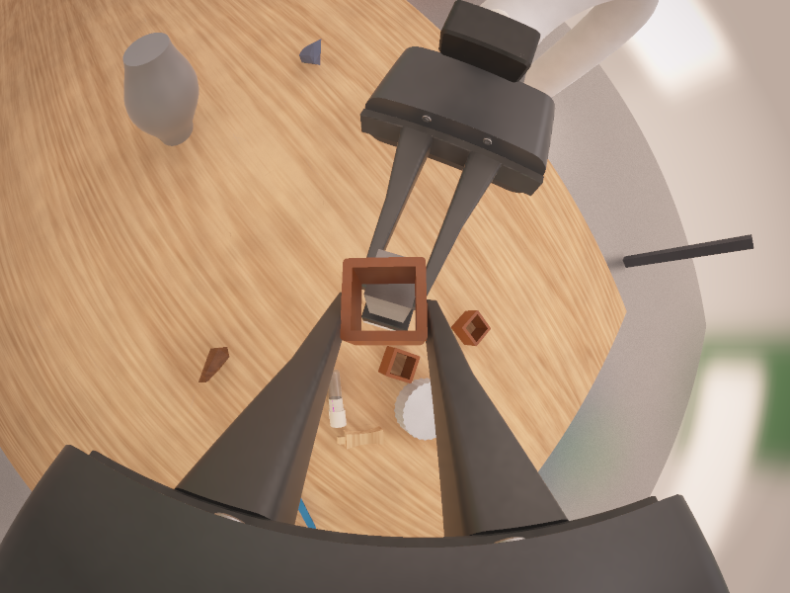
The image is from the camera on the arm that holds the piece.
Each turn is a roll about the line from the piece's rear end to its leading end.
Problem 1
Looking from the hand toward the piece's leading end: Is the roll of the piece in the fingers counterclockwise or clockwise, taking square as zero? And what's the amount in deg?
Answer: 5° counterclockwise

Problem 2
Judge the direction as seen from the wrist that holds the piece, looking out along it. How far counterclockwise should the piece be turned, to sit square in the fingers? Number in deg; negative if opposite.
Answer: -5
